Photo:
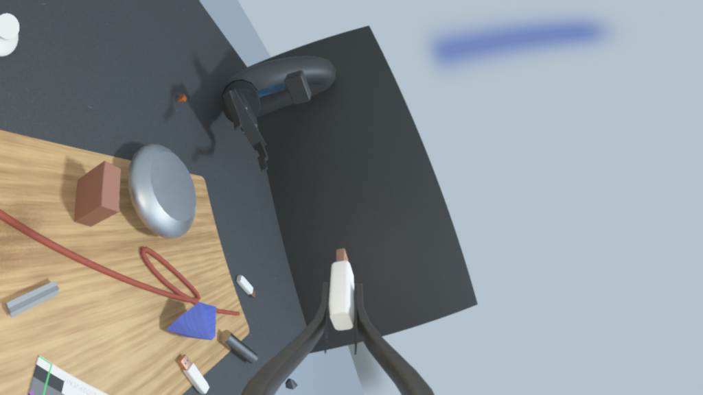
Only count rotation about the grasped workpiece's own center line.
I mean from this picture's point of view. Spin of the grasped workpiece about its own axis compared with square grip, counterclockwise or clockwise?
counterclockwise

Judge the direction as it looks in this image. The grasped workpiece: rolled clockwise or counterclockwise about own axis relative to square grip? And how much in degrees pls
counterclockwise, 15 degrees

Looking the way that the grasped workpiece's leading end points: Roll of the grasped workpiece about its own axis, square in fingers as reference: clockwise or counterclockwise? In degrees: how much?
counterclockwise, 15 degrees
